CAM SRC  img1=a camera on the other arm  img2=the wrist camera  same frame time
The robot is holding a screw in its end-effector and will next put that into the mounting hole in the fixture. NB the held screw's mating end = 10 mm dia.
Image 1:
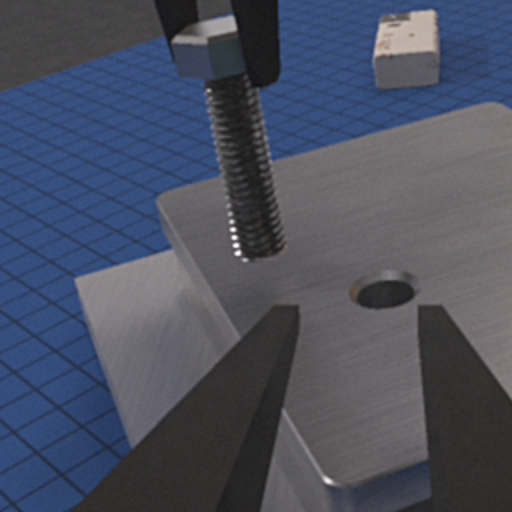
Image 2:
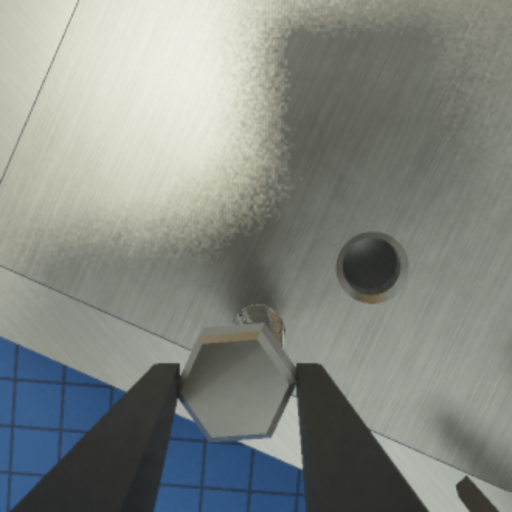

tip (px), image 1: (262, 252)
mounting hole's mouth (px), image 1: (384, 289)
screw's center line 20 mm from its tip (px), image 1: (243, 154)
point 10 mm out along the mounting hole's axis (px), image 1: (378, 242)
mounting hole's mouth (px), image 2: (372, 267)
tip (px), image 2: (258, 330)
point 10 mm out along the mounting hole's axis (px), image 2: (378, 277)
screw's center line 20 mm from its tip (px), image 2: (249, 352)
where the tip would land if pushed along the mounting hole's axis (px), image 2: (258, 321)
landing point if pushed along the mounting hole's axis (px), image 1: (267, 282)
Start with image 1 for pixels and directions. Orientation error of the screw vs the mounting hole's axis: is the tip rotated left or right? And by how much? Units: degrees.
1 degree right
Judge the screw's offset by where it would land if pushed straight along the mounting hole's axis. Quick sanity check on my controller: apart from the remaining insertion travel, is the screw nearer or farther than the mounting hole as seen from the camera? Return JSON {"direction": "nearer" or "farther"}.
{"direction": "farther"}
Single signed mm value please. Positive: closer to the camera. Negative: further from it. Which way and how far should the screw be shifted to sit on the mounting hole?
9.4
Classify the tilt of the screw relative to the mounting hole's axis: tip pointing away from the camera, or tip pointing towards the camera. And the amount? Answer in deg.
5 degrees towards
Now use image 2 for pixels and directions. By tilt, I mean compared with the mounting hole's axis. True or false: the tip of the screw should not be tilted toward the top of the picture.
False
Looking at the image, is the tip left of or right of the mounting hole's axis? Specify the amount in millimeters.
21.4 mm left
